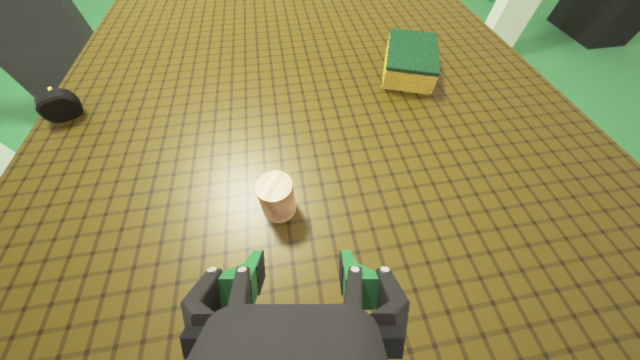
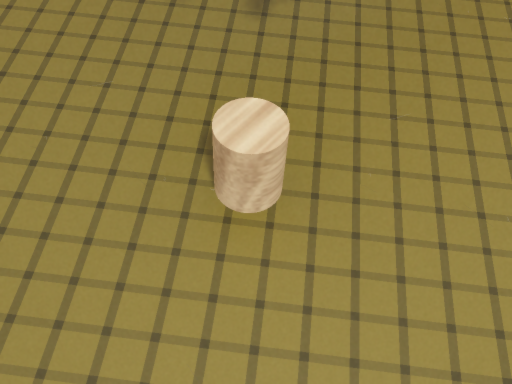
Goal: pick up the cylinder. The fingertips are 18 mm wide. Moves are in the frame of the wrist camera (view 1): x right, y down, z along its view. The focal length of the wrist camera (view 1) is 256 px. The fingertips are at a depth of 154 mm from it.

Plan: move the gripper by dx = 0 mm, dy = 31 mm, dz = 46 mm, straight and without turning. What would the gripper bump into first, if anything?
Nothing
